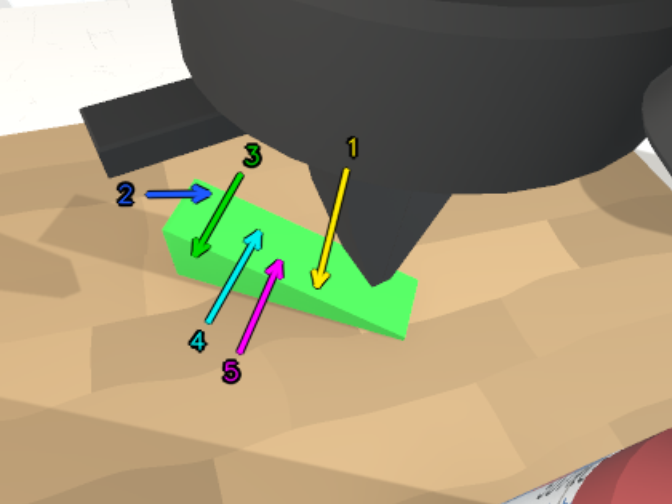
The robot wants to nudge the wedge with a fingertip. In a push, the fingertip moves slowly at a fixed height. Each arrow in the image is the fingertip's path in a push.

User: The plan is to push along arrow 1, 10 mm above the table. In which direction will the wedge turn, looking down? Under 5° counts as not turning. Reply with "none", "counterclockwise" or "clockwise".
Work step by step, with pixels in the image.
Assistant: The push goes from (346, 170) to (317, 285).
In the image, it goes mostly down.
The center of mass is at (266, 256).
The push's line passes right of the center of mass.
Pushing down, right of the center of mass, turns it clockwise.
Answer: clockwise
